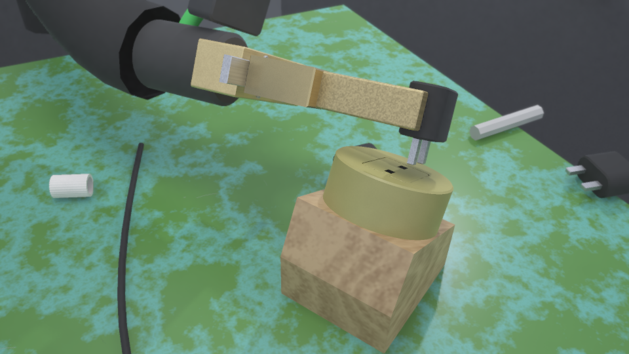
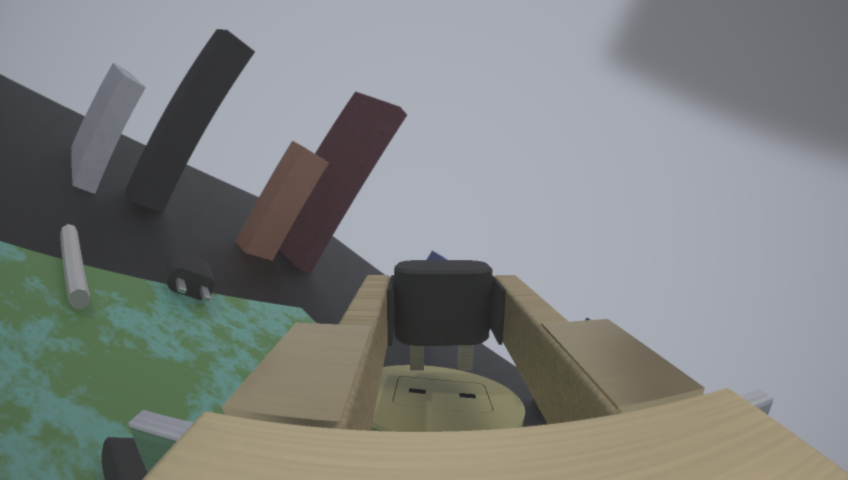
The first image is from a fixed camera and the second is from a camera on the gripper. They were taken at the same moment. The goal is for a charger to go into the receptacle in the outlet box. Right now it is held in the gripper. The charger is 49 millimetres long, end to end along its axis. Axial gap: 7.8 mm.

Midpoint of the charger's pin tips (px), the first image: (416, 164)
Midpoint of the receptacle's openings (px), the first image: (396, 169)
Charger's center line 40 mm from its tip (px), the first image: (431, 100)
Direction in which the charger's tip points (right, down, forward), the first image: [-0.21, 0.97, 0.15]
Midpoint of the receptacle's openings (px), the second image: (442, 393)
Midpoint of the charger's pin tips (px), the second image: (441, 368)
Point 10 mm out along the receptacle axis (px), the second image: (445, 372)
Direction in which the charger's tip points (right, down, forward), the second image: [0.00, 0.99, 0.11]
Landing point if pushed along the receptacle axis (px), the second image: (439, 384)
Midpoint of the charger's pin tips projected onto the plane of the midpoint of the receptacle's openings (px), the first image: (412, 175)

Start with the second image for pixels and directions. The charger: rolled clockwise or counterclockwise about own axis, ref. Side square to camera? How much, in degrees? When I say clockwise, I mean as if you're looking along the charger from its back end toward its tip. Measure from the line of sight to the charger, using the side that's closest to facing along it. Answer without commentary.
Counterclockwise, 4°

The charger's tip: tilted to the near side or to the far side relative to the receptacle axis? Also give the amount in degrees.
Far side, 8°

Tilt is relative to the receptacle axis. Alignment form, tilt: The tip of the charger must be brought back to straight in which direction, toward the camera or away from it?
The tip must be brought back 8° toward the camera.

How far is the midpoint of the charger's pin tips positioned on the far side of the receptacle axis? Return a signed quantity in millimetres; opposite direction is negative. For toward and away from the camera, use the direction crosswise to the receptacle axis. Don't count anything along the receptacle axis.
10.5

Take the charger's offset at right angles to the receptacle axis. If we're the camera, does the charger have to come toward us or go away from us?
toward us

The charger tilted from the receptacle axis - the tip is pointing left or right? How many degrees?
Right, 5°

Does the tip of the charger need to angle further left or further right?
Further left
